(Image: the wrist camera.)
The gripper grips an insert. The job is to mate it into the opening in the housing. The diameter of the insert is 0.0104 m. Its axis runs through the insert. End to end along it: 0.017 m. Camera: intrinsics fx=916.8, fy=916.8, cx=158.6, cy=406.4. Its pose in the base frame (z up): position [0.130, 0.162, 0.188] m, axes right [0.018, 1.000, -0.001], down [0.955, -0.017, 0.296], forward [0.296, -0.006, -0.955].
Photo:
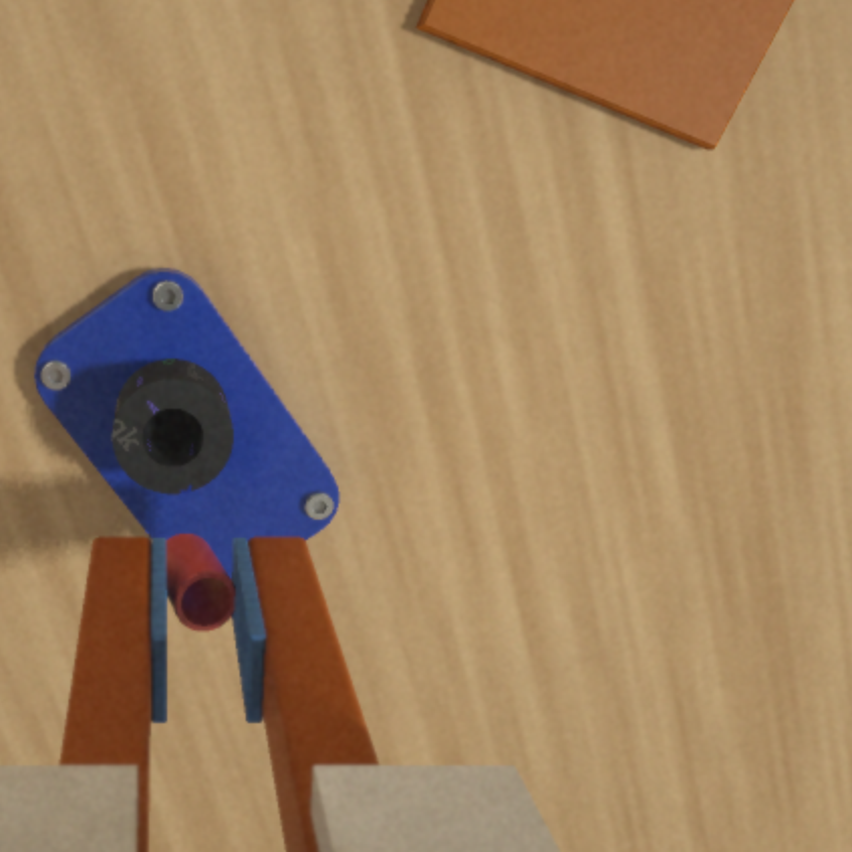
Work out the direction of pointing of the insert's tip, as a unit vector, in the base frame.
[0.07, -0.19, -0.98]

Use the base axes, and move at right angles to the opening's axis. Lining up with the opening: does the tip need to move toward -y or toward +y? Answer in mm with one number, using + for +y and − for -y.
-2

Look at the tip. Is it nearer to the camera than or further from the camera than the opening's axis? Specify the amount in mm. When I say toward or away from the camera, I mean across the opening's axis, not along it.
further, 21 mm

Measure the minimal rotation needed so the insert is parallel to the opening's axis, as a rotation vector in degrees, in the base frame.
[11, 4, 0]

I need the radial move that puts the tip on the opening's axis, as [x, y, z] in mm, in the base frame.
[-20.6, -1.6, 0.0]

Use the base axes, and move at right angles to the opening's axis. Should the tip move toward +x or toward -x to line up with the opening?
-x

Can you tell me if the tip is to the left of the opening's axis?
no

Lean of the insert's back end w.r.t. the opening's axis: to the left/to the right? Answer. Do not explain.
right

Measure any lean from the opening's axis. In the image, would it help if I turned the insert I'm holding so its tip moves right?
Yes
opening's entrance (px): (172, 437)
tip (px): (183, 561)
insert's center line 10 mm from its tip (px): (196, 584)
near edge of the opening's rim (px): (171, 408)
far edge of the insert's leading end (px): (185, 588)
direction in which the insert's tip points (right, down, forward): [-0.19, -0.22, 0.96]
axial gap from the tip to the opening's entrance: 7 mm
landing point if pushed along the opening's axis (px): (183, 544)
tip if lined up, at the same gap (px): (173, 451)
